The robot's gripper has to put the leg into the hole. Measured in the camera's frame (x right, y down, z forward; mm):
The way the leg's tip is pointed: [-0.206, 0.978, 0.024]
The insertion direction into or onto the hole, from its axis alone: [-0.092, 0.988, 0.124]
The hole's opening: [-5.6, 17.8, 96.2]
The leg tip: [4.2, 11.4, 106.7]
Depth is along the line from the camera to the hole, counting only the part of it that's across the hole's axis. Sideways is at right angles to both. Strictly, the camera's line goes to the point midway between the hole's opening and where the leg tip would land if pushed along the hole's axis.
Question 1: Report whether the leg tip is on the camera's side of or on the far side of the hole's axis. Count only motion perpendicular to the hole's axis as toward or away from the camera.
Far side
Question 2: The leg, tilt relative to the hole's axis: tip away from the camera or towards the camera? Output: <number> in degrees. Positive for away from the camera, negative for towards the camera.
-5.8
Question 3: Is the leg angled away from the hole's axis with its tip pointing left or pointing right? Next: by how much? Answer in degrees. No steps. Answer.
6.6° left
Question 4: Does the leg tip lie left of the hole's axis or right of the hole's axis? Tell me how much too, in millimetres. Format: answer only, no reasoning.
9.1 mm right
